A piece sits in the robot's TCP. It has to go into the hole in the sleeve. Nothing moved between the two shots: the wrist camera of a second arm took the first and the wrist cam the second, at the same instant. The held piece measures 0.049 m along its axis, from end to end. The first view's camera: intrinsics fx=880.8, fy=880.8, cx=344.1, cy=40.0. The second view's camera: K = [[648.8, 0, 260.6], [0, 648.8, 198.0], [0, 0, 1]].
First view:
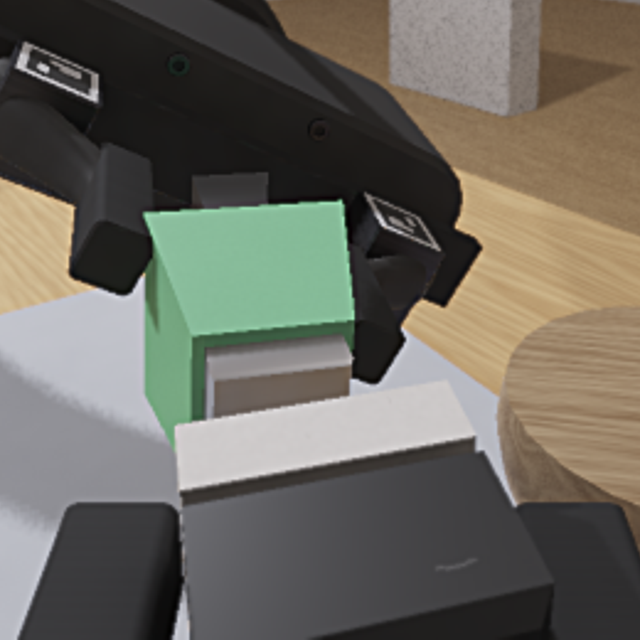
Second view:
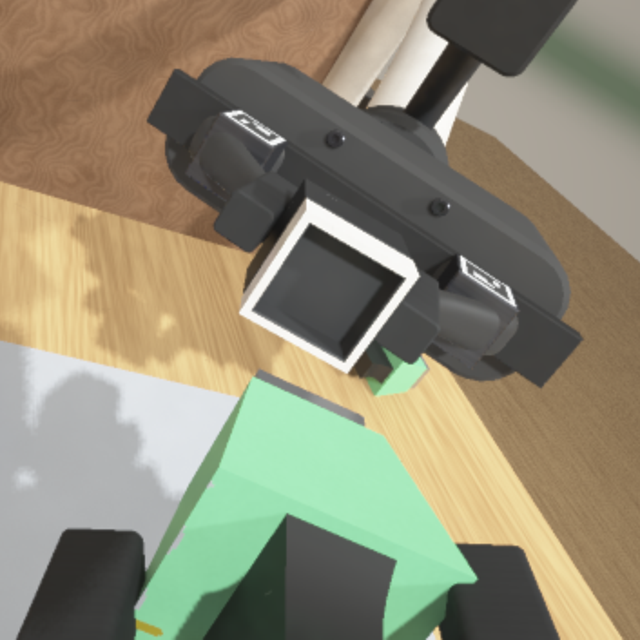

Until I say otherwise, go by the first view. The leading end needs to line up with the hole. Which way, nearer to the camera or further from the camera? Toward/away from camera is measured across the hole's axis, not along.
Nearer

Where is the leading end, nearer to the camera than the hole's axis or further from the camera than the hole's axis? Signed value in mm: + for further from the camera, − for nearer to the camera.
13.8

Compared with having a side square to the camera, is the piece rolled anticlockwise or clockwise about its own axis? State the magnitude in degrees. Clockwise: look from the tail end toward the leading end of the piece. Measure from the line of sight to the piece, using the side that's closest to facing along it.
Anticlockwise, 15 degrees

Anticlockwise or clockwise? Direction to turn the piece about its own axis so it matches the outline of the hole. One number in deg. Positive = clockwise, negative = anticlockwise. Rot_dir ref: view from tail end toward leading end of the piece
4

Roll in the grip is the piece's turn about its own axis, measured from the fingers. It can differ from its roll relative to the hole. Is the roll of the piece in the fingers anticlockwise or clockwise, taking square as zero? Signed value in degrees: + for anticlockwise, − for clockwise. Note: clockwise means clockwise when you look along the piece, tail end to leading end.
-27

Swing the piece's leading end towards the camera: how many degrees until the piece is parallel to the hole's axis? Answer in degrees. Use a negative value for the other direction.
-1

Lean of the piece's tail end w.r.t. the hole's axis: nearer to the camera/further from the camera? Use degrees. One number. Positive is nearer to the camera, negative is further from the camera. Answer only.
-1

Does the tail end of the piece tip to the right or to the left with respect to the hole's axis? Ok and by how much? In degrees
Left, 2 degrees

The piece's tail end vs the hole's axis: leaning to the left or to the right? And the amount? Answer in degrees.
Left, 2 degrees
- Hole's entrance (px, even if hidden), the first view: (316, 512)
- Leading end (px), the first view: (281, 432)
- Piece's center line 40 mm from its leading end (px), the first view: (236, 272)
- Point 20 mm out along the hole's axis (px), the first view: (281, 377)
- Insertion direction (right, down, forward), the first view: [0.24, 0.29, -0.93]
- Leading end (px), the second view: (284, 432)
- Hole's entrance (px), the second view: (327, 295)
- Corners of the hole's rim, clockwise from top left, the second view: (310, 224), (403, 279), (343, 360), (253, 310)
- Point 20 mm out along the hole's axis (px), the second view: (333, 348)
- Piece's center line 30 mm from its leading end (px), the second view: (283, 602)
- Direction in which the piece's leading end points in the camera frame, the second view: [0.04, -0.33, 0.94]
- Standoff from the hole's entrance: 27.0 mm
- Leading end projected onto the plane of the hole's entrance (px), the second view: (286, 346)
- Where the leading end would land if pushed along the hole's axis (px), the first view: (326, 620)
